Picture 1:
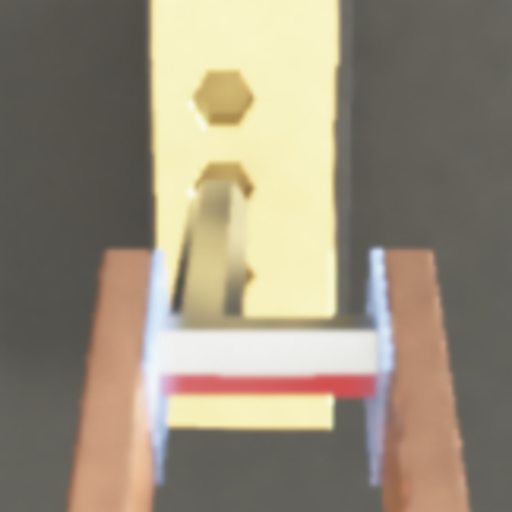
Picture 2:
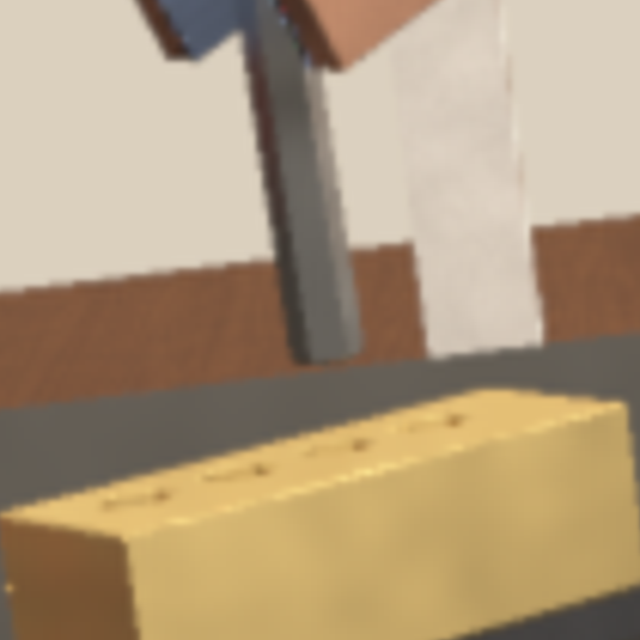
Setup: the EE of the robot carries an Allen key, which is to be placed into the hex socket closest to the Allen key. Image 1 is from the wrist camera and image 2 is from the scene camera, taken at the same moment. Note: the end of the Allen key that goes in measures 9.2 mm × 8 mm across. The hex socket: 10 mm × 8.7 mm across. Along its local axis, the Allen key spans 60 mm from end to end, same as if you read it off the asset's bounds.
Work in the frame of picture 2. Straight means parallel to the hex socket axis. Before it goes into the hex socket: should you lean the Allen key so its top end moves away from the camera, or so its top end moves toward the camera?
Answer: away

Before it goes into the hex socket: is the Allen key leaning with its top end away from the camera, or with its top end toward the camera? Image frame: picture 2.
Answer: toward

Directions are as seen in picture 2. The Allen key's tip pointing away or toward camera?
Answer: away
